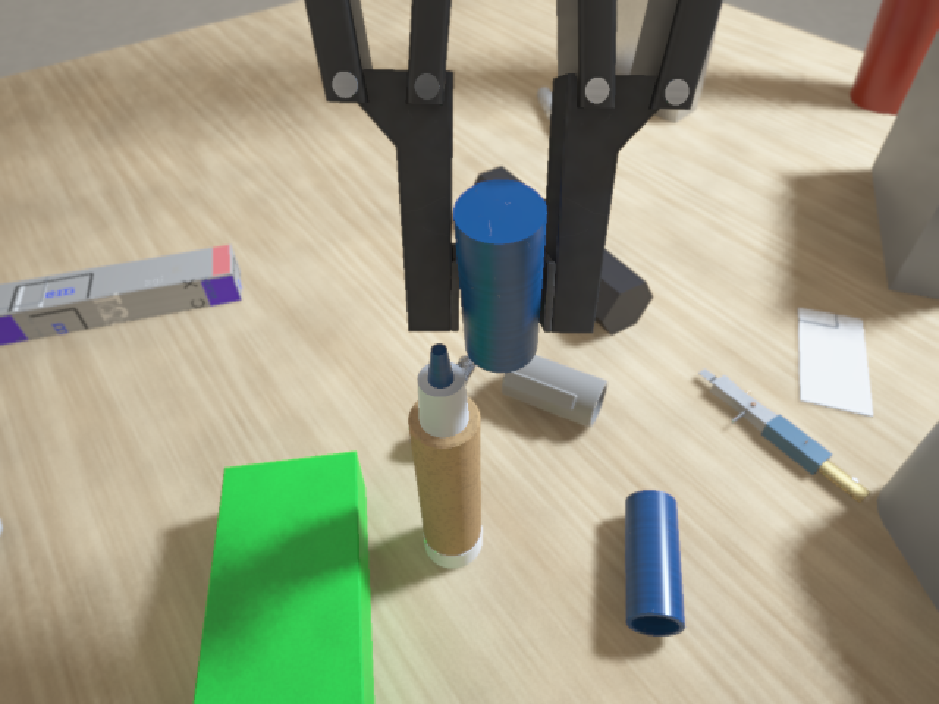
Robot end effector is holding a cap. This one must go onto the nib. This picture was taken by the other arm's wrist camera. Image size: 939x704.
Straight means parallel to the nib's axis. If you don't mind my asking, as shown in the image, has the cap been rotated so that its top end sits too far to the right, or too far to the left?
Its top end sits 2° too far to the left.

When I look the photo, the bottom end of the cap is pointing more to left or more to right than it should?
right

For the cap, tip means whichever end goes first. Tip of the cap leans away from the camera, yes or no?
Yes

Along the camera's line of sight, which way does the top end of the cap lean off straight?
Toward the camera

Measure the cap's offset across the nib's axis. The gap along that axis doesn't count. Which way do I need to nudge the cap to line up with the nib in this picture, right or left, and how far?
Left, 15.0 mm

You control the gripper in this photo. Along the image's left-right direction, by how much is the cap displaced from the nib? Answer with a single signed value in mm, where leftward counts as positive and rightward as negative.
-15.0 mm
